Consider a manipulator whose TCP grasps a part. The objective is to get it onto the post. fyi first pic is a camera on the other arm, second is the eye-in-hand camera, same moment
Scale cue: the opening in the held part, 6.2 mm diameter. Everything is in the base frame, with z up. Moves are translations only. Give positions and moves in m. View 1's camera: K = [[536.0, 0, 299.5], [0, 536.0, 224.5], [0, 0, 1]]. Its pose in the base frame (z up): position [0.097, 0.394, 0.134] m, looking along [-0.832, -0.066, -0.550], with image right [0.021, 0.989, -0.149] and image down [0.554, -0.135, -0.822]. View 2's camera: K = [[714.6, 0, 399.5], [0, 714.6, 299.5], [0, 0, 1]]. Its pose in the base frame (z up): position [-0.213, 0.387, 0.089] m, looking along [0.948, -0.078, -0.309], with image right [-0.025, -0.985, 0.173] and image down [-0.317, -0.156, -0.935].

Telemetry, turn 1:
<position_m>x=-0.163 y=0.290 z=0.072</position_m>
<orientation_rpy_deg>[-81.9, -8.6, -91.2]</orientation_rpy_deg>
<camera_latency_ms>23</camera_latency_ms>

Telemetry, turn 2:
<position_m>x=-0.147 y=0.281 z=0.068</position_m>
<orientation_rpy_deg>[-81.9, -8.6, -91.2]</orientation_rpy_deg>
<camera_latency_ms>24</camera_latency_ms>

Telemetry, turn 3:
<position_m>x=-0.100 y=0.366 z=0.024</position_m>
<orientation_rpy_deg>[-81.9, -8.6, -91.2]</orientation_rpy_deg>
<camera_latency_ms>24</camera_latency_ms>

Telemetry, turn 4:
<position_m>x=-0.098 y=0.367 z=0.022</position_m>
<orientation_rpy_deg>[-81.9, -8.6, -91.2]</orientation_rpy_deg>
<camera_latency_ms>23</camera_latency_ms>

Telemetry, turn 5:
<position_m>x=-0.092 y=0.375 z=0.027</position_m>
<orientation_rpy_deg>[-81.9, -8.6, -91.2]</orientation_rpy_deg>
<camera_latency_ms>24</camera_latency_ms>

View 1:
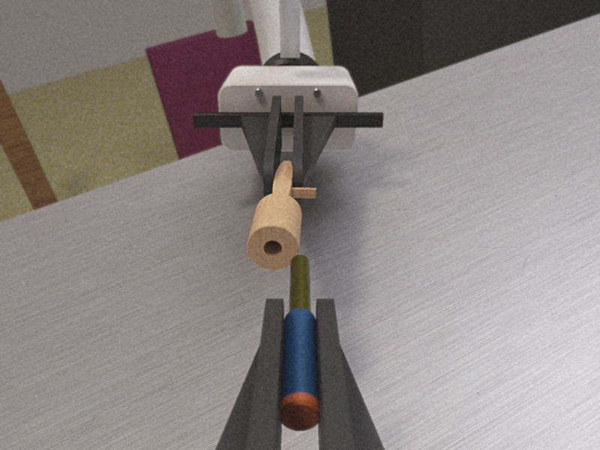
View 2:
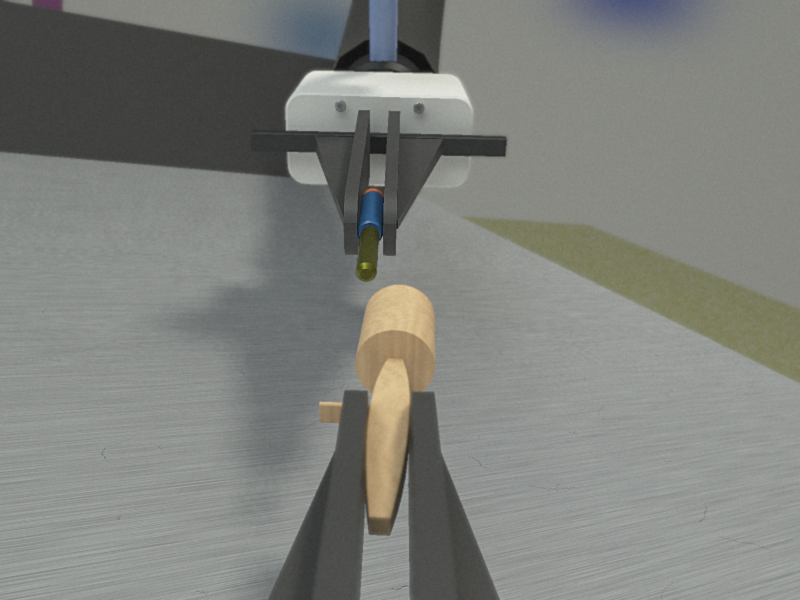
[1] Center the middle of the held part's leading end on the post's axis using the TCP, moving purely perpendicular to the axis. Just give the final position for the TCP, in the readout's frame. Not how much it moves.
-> x=-0.092 y=0.385 z=0.030
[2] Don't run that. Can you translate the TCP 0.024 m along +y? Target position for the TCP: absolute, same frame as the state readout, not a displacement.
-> x=-0.092 y=0.399 z=0.027
